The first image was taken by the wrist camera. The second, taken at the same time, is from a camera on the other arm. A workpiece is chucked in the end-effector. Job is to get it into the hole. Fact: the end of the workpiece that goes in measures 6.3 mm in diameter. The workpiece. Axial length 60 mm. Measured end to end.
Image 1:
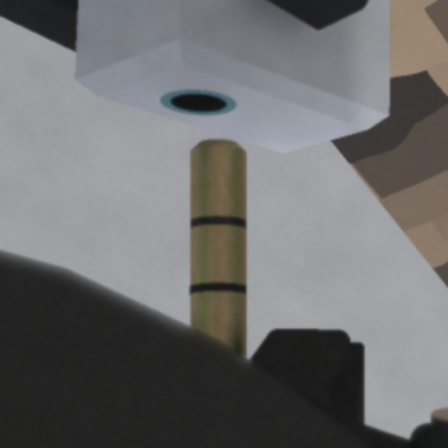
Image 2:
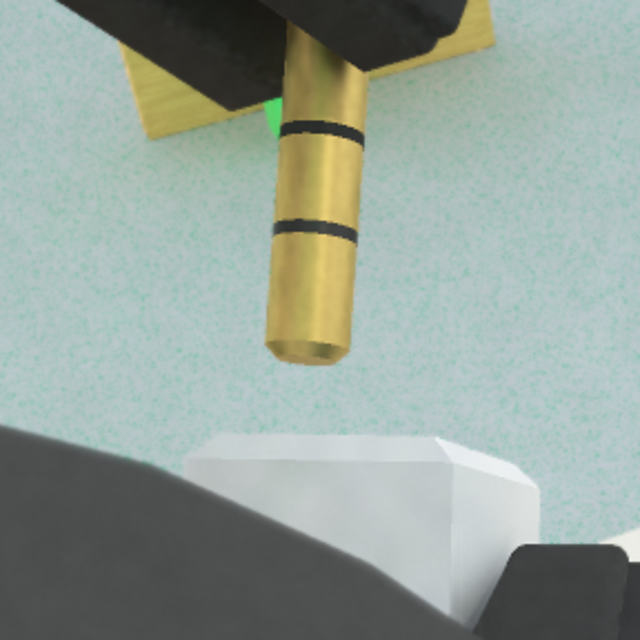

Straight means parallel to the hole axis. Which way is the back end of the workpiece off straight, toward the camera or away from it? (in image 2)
Away from the camera, by 3°.
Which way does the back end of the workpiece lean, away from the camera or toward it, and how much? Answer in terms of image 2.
Away from the camera, 3 degrees.
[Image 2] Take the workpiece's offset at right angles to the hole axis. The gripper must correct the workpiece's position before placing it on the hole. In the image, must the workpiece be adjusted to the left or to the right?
To the right
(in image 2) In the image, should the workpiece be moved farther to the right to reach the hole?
Yes
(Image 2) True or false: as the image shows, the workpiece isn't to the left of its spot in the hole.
False
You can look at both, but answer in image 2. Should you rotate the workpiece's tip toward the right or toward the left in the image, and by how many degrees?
Toward the right, 2°
